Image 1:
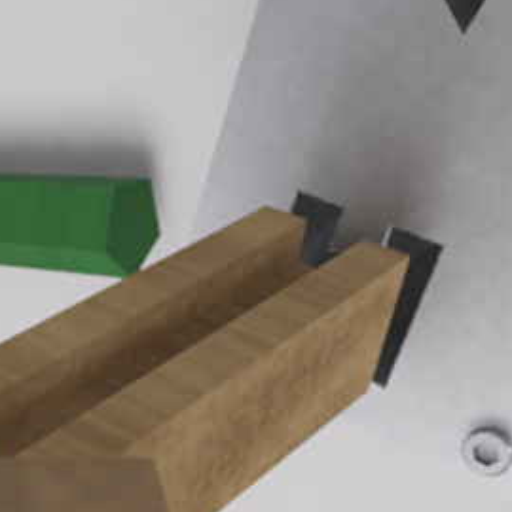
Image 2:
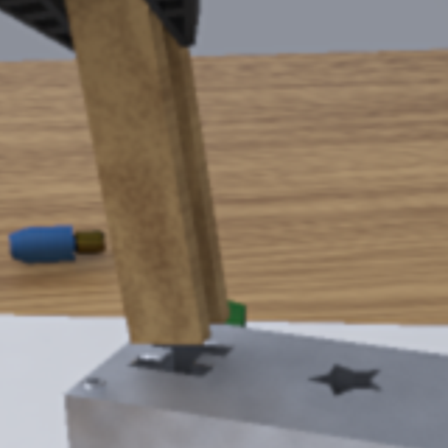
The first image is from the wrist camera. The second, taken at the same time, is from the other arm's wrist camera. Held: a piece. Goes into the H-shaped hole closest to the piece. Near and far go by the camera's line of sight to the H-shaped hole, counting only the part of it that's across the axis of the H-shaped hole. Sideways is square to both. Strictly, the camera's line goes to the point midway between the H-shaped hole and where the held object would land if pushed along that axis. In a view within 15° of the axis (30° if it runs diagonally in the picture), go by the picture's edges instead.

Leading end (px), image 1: (317, 297)
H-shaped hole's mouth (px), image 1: (340, 288)
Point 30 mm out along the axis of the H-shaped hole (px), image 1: (234, 335)
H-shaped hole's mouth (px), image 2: (182, 355)
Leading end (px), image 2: (181, 330)
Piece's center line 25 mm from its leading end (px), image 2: (165, 239)
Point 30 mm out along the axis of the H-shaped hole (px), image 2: (177, 247)
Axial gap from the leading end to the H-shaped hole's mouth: 7.2 mm
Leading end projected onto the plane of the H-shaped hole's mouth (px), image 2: (182, 355)
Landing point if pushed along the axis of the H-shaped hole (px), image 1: (339, 287)
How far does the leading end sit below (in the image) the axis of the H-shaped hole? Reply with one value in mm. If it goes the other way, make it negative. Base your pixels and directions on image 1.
-0.1
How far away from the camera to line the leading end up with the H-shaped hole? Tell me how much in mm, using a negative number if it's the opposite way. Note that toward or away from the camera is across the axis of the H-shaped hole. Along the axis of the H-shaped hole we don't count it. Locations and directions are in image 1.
0.0
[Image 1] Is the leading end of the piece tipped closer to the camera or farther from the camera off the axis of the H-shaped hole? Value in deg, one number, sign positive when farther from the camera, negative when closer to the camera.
-5
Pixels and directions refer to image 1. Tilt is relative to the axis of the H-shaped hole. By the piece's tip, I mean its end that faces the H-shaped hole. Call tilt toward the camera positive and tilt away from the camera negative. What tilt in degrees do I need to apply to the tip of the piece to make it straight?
-5°
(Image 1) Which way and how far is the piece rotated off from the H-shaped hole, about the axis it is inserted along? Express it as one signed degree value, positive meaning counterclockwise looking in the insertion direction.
+2°
